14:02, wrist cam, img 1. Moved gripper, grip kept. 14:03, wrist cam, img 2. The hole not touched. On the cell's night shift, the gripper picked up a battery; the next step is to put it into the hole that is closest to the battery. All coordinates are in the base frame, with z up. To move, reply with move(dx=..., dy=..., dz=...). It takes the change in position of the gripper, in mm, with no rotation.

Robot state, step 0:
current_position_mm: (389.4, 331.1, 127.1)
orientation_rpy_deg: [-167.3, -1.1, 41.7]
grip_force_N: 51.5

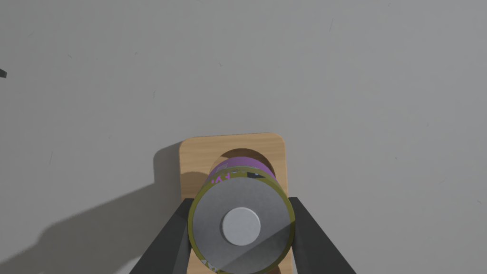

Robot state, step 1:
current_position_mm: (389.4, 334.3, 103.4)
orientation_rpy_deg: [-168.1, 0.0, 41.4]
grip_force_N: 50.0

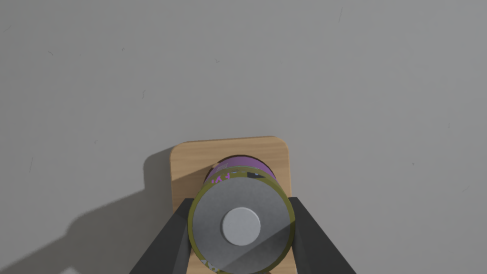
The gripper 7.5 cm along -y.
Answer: move(dx=0.0, dy=-75.0, dz=0.0)
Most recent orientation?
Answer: [-168.1, 0.0, 41.4]
